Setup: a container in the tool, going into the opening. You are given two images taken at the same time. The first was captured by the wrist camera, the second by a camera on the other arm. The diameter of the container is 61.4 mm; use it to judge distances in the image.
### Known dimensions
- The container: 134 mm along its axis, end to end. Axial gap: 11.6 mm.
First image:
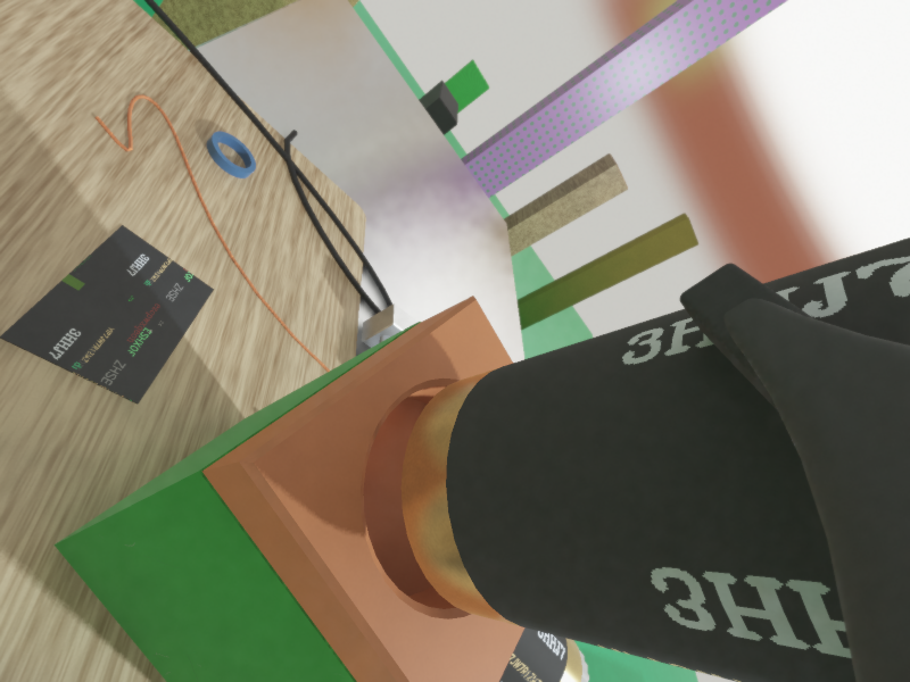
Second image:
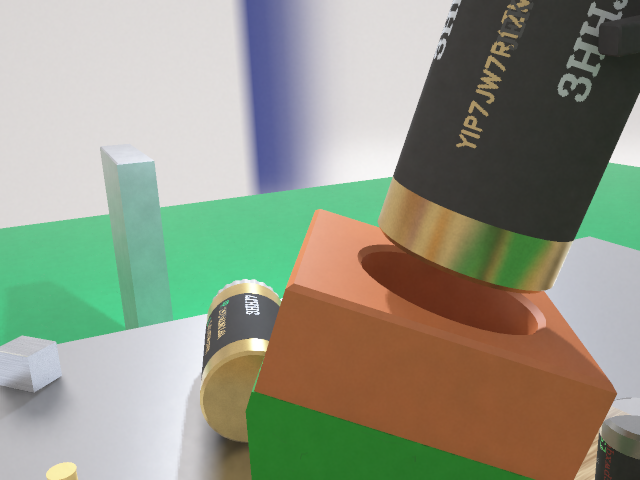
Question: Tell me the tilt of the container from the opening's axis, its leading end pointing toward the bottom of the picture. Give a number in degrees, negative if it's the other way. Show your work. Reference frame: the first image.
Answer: Leading end at (487,486)
50 mm back along its center line: (666,476)
If it were straight, that would be at (666,476)
The difference has a component of 0.0 px toward the bottom of the picture
At about 5.37 px/mm, that's 0.0 / 5.37 = 0.0 mm
Its back end leans asin(0.0 / 50) = 0° that way
Answer: 0
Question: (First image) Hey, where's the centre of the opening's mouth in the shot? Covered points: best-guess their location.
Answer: (460,487)
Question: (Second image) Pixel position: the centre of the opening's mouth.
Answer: (450,284)
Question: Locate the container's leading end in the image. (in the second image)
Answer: (461,254)
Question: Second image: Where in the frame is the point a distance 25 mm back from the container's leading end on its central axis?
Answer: (489,184)
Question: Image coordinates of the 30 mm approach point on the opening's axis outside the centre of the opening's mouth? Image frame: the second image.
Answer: (482,203)
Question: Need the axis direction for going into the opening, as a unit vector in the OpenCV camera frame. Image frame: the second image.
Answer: [-0.29, 0.91, 0.29]
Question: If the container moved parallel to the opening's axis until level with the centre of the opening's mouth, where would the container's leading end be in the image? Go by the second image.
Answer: (450,284)
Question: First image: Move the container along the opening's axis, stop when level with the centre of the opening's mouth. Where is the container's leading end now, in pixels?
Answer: (460,487)
